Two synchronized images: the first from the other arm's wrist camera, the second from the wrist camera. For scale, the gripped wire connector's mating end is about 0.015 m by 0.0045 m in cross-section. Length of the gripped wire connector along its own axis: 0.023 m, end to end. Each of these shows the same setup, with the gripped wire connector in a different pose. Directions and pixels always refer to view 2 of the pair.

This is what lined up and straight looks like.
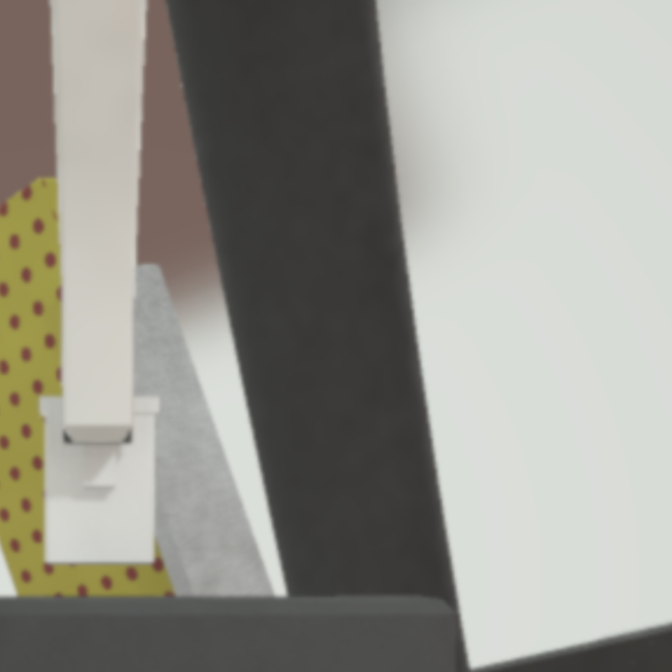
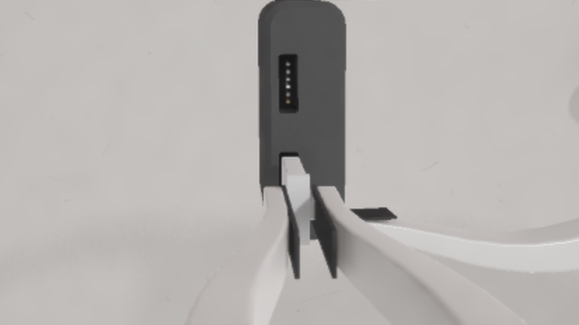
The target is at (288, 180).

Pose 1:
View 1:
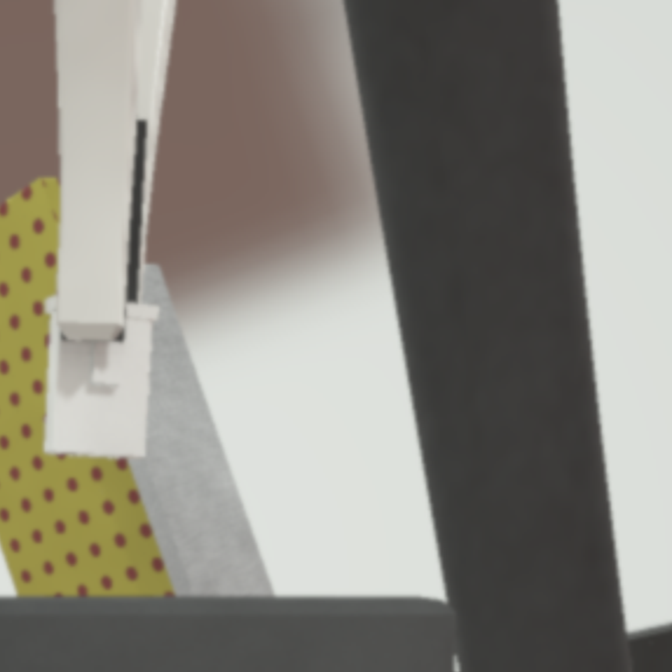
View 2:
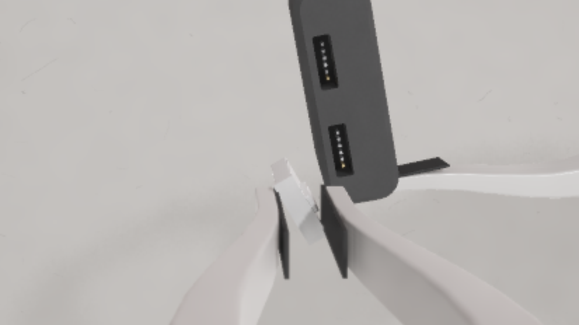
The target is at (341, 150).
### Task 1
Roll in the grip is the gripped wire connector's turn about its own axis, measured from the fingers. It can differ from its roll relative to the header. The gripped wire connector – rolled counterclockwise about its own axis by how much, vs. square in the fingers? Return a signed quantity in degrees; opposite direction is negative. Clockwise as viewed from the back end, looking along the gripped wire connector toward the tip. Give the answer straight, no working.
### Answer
+30
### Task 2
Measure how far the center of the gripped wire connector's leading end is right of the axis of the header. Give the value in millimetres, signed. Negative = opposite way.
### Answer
-15.3
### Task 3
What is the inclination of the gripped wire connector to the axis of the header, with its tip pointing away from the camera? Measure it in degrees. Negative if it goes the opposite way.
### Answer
+3
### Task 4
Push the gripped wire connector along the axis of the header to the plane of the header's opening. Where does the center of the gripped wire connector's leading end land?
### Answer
(288, 162)

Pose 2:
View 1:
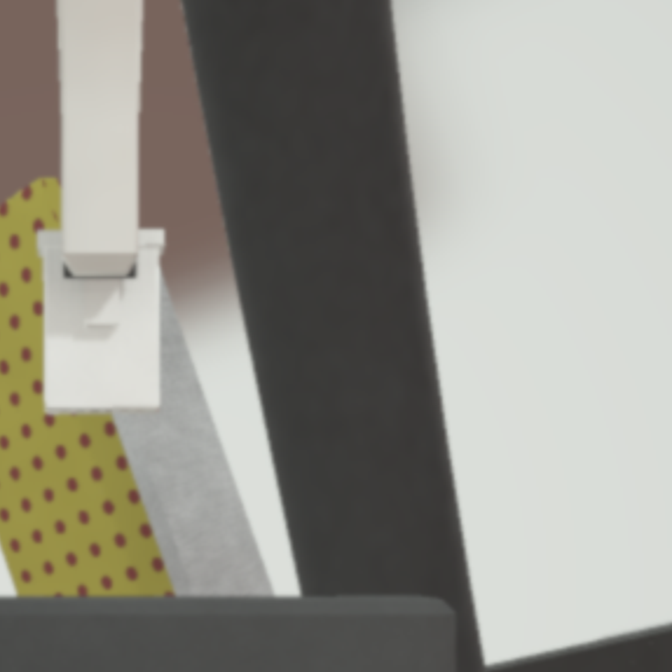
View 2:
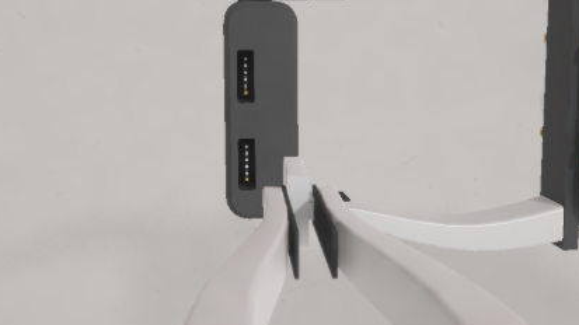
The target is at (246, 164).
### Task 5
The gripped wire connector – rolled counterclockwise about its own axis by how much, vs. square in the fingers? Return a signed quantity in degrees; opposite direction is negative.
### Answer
0
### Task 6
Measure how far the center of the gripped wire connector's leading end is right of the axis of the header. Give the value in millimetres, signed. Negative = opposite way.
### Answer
+11.1
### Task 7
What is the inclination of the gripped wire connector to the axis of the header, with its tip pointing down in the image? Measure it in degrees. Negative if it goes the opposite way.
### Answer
-1
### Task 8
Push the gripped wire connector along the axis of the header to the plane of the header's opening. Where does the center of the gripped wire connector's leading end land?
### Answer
(284, 162)

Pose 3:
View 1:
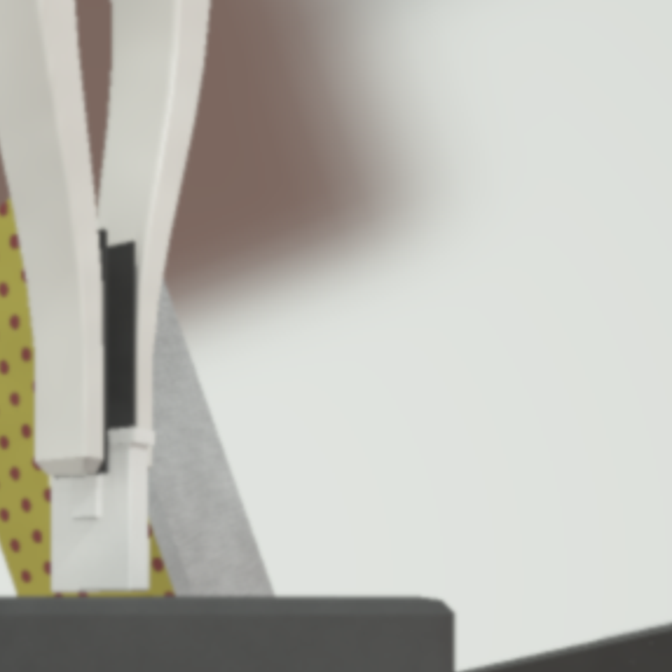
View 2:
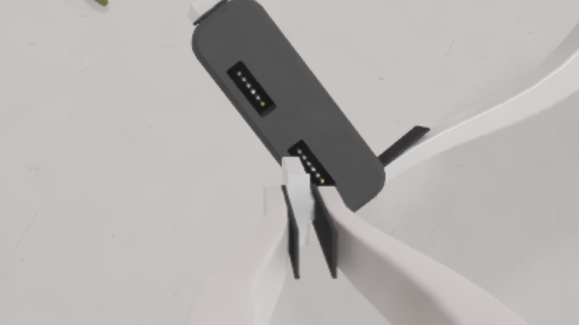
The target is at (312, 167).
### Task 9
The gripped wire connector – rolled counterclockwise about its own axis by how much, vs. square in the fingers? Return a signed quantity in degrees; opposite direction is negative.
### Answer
-1
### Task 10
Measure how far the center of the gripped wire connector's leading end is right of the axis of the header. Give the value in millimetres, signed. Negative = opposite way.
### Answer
-5.7
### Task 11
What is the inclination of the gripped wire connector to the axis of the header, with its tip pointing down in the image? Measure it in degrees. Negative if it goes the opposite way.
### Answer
-2
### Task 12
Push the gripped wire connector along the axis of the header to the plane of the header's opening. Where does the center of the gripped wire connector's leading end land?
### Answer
(290, 184)

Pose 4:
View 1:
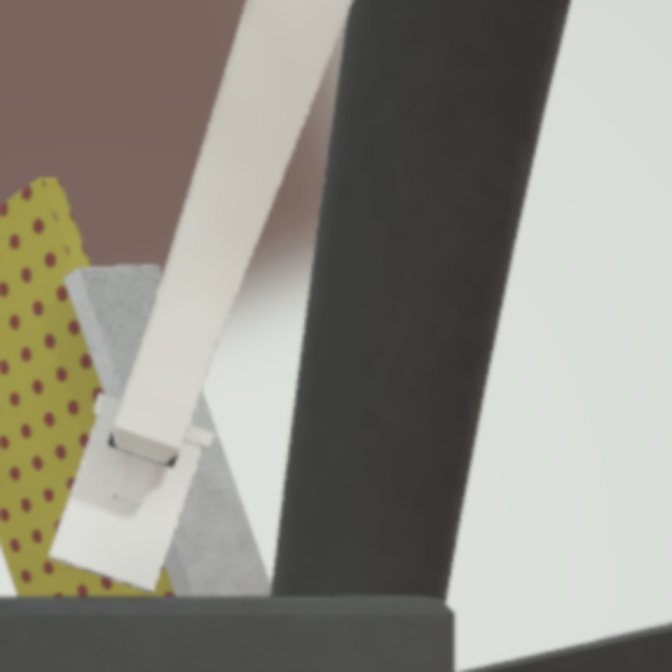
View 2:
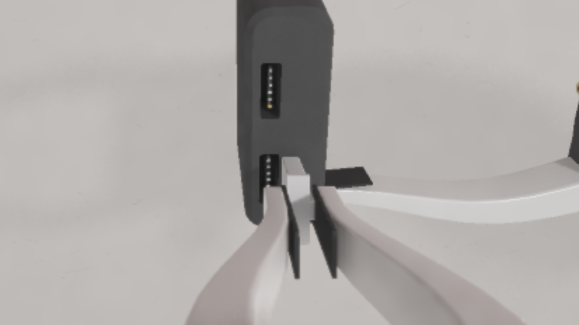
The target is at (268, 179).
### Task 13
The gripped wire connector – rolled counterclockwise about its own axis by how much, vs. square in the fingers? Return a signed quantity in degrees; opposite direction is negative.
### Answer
0
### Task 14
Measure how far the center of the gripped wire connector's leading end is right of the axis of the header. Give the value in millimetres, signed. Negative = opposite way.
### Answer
+5.2
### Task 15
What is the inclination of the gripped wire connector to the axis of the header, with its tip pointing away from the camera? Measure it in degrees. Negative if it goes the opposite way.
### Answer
+19
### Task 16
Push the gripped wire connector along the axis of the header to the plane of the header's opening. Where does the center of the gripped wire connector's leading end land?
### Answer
(288, 178)

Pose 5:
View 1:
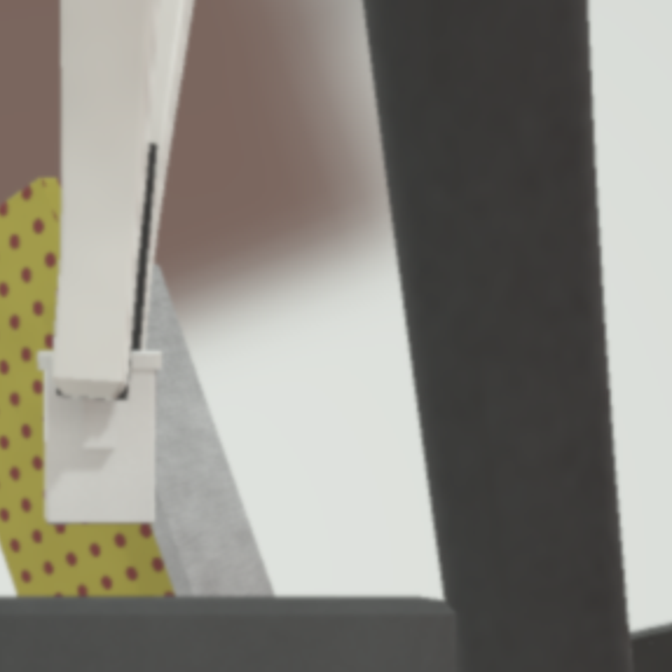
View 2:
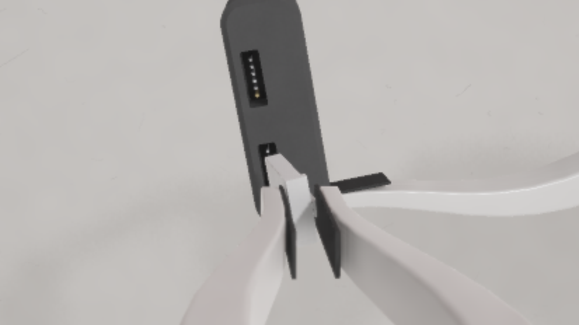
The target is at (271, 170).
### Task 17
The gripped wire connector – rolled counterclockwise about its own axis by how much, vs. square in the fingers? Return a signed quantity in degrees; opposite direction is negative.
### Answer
+10
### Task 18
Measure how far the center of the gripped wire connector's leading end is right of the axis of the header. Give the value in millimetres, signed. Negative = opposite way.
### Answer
+1.7
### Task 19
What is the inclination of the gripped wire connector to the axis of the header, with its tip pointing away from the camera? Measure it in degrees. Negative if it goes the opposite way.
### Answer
+1
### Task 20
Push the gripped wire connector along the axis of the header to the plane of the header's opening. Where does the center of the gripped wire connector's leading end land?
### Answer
(277, 168)
